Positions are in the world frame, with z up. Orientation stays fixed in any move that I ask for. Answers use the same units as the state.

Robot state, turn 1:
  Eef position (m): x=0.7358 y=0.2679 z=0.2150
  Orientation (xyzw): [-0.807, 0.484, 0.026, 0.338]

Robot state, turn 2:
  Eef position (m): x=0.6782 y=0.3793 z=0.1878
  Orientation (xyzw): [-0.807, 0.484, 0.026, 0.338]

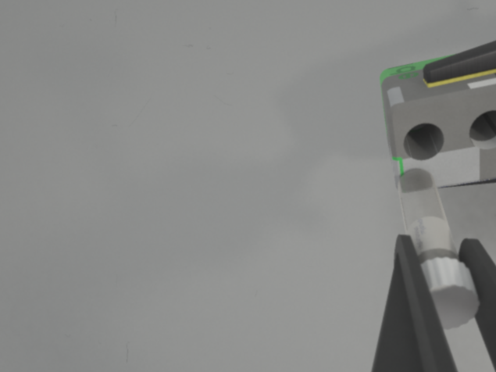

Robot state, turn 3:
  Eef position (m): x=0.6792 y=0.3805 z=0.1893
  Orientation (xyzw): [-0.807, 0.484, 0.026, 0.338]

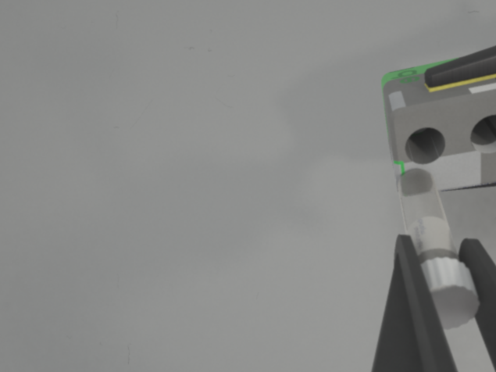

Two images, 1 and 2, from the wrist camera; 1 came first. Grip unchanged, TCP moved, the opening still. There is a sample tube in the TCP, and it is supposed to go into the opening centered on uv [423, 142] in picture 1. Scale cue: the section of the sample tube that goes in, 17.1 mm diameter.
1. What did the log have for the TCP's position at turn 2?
x=0.6782 y=0.3793 z=0.1878
